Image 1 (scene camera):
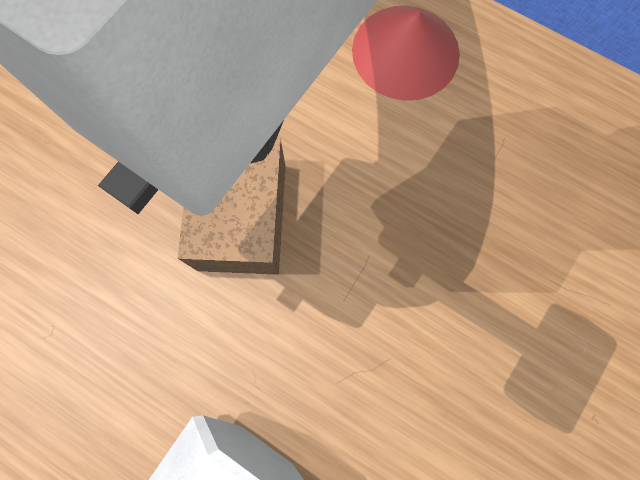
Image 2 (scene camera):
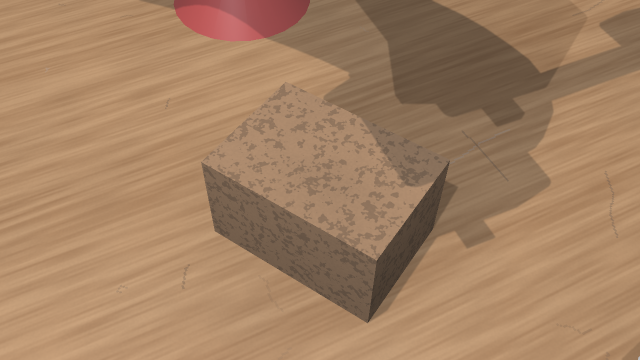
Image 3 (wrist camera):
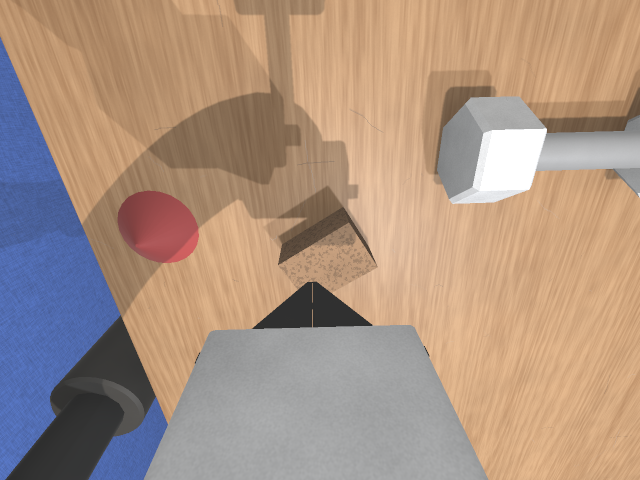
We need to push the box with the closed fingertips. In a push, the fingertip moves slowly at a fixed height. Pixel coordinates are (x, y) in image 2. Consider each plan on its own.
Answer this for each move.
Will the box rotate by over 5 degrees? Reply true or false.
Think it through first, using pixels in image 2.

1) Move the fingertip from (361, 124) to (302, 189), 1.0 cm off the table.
Center of mass: (325, 197)
Looking along the push, its line passes 1.1 cm right of the center of mass.
Pushing on the right turns it counterclockwise.
Answer: true

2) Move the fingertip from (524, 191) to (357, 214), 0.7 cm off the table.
Center of mass: (325, 197)
The line of the push goes through the center of mass.
The fingertip meets that side 46° from head-on, so it slides along it, and the force ends up left of the center of mass.
That turns it clockwise.
Answer: true

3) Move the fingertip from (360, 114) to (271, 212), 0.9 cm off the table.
Center of mass: (325, 197)
Looking along the push, its line passes 1.5 cm right of the center of mass.
Pushing on the right turns it counterclockwise.
Answer: true
